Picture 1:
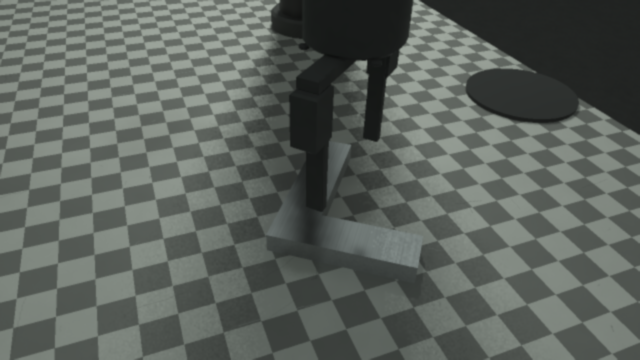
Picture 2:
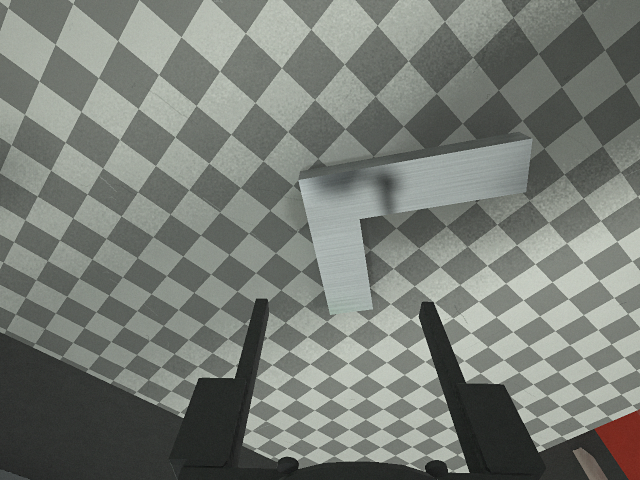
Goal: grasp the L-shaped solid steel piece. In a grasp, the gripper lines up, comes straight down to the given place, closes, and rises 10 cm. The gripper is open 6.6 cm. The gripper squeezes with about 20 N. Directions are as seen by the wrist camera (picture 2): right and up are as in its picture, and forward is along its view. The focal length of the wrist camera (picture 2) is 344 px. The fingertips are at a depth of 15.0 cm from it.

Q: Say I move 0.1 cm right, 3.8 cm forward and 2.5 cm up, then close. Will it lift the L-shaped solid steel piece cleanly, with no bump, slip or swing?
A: No.

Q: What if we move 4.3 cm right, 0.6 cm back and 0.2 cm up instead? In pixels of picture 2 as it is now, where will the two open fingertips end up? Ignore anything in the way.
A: [370, 304] and [528, 307]

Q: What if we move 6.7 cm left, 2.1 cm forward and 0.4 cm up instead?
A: [140, 289] and [273, 292]
